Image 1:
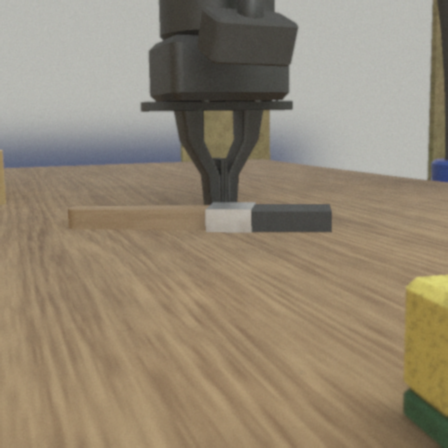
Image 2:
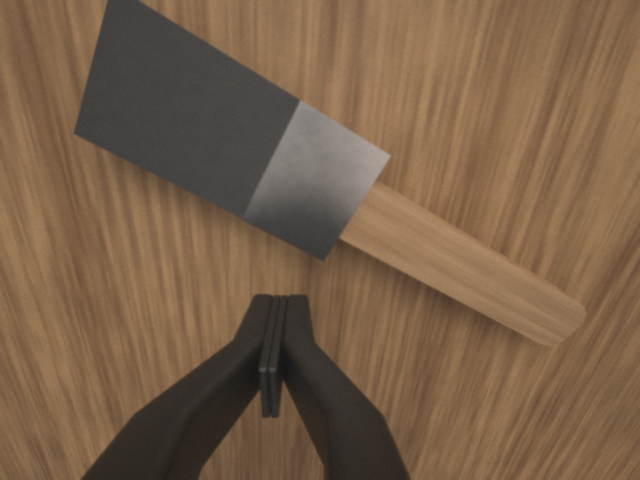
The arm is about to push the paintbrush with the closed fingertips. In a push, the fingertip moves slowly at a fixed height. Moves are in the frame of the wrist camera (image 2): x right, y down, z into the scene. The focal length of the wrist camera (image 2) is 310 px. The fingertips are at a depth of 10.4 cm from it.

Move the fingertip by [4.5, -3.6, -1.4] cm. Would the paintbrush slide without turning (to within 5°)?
No.

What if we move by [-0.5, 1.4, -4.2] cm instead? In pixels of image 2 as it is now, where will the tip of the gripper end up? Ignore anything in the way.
[228, 434]
